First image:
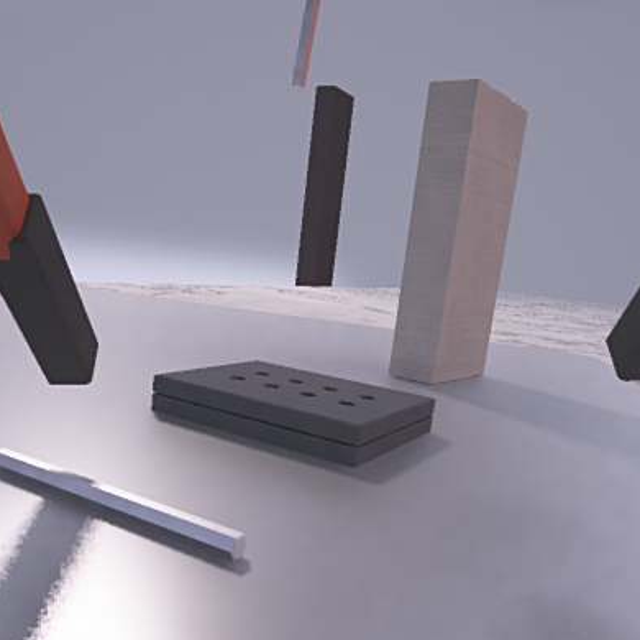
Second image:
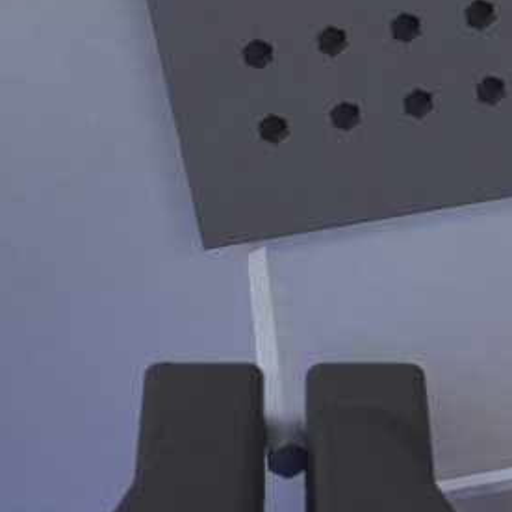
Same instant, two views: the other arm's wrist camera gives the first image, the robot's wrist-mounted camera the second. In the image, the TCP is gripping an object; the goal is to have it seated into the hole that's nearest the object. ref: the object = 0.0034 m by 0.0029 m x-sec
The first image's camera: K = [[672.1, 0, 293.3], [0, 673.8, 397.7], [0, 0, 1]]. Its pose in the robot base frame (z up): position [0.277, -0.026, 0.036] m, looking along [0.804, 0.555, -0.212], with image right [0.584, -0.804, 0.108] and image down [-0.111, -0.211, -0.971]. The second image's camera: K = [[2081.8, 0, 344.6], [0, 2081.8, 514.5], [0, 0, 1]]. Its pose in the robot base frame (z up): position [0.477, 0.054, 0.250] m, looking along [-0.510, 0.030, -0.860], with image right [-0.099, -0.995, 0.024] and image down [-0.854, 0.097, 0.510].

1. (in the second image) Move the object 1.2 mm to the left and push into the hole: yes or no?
No. Swing the object's rear end 3 deg to the left and 4 deg further from the camera, pivoting on its leading end. Roll it 11 deg anticlockwise, as seen from its rear end. Then make that move, and guide it straight in.
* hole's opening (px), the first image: (262, 373)
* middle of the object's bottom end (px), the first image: (296, 87)
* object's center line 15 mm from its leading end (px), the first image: (310, 10)
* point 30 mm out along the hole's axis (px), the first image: (276, 240)
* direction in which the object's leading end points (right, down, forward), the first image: [-0.19, 0.96, 0.20]
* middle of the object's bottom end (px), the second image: (264, 262)
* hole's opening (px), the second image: (258, 55)
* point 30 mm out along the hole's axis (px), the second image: (255, 145)
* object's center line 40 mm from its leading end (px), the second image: (285, 441)
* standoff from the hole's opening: 61.4 mm
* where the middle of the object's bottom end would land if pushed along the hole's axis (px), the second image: (269, 53)
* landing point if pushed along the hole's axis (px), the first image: (267, 374)
